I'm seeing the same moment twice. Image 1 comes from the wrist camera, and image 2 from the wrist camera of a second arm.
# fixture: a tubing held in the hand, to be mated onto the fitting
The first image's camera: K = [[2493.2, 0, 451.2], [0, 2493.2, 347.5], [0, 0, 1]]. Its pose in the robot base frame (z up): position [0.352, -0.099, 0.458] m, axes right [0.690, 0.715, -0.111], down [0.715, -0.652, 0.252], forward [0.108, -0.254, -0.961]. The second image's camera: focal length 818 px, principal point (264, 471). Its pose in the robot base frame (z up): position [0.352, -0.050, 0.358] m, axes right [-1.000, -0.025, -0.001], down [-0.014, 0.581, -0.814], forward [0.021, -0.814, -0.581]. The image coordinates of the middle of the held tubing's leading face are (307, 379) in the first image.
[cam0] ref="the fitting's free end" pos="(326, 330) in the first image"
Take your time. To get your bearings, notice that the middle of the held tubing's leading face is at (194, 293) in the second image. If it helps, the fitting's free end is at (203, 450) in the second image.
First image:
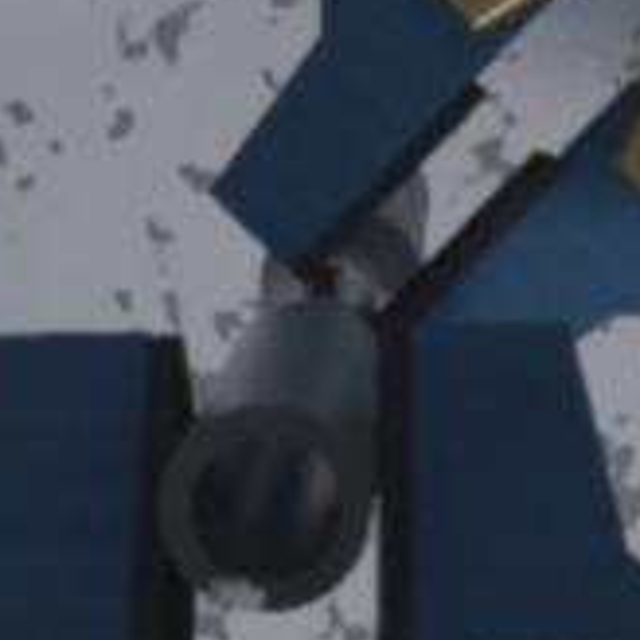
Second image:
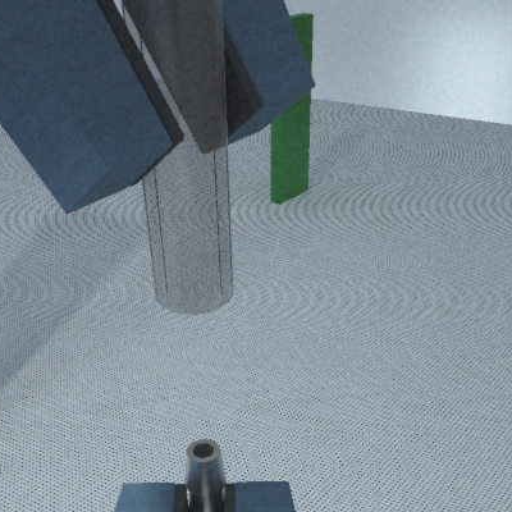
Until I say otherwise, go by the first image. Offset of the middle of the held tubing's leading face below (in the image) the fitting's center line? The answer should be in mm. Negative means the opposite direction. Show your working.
Leading end at (307, 379), fitting at (326, 330)
Gap along the axis ≈ 27.1 mm
Pushed straight on, it lands at (327, 318)
Its miss has a component of 12.1 px up in the image
Scale that way ≈ 14.21 px/mm
Offset = 12.1 / 14.21 = 0.9 mm
Answer: -0.9
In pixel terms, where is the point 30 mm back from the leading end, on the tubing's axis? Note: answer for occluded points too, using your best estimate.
(274, 481)
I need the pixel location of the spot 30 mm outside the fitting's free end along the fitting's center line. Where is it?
(303, 402)
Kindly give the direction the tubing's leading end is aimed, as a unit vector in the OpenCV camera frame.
[-0.01, -0.15, 0.99]
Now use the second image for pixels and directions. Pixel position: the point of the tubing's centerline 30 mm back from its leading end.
(173, 26)
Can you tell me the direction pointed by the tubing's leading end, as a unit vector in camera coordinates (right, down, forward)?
[0.01, 0.71, 0.70]
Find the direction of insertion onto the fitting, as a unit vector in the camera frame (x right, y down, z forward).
[0.00, 0.71, 0.70]
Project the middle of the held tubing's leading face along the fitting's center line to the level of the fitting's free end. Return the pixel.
(206, 453)
